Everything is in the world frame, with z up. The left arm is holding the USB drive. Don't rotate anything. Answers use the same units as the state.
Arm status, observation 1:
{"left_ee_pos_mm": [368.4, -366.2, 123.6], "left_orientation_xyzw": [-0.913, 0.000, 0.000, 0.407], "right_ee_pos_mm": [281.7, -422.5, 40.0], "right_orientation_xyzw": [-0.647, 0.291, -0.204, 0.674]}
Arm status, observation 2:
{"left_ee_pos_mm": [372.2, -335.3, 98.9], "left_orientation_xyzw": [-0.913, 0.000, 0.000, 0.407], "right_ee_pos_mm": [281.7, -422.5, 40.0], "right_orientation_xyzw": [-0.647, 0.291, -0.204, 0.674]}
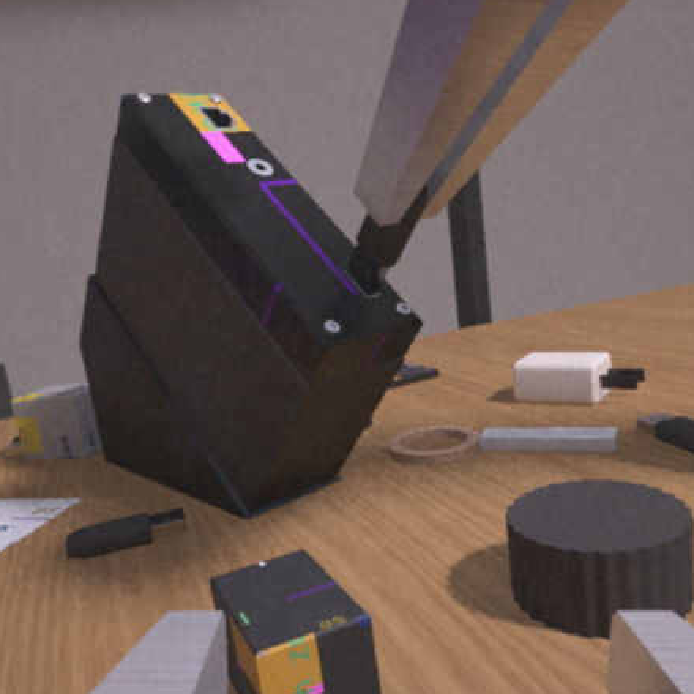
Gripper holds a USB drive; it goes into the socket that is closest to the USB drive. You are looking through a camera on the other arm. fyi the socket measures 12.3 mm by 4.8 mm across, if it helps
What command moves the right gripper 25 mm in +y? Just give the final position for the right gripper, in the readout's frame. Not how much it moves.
[281.7, -397.5, 40.0]
